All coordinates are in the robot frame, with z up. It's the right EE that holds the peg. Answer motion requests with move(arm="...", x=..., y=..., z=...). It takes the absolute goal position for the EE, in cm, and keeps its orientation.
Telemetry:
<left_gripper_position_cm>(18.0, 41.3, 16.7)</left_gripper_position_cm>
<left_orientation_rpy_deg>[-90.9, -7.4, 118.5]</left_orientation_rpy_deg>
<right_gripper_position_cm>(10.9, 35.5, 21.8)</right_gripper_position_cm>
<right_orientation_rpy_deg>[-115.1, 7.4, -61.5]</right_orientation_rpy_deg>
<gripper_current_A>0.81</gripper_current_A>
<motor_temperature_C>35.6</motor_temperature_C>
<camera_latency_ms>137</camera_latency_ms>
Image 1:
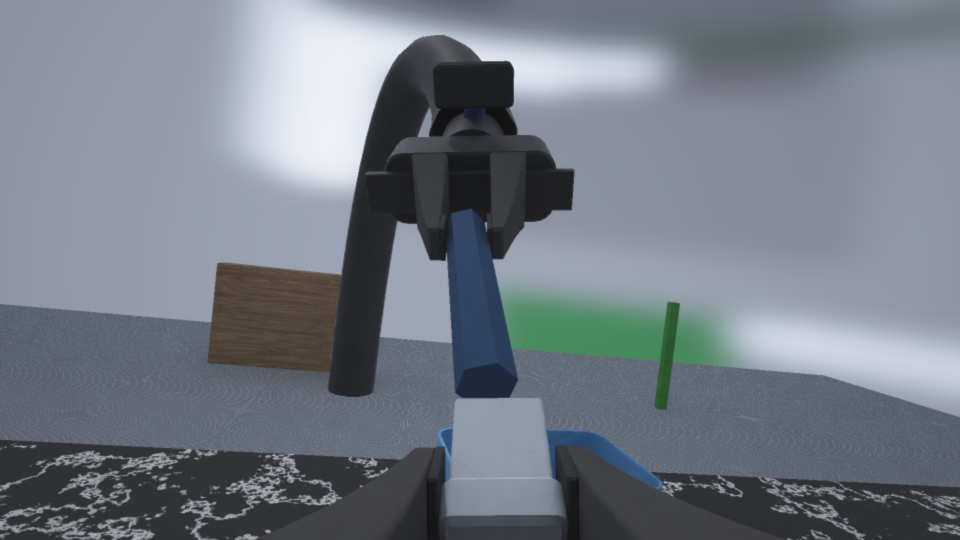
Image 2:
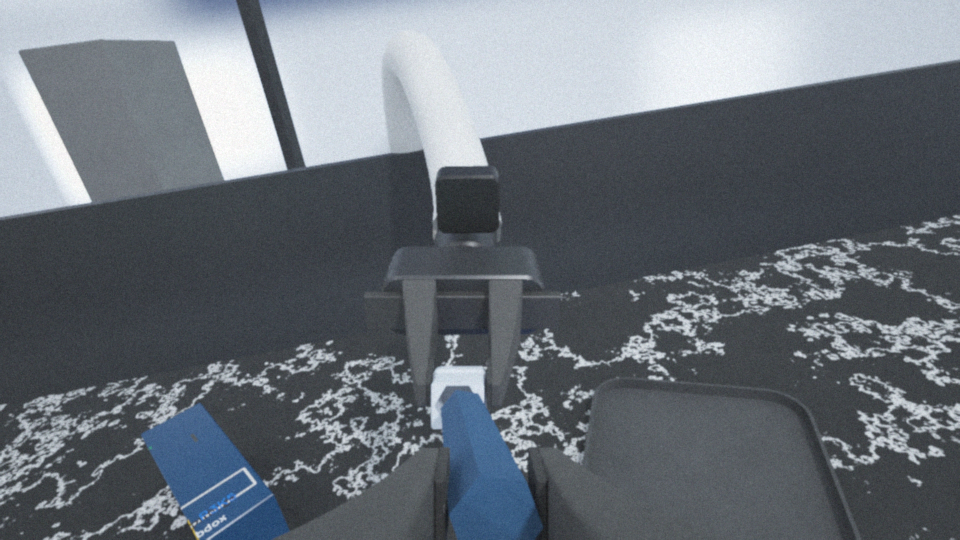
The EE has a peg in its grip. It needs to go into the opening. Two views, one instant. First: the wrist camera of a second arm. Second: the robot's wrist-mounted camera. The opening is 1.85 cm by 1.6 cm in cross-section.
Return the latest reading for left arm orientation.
[-90.9, -7.4, 118.5]
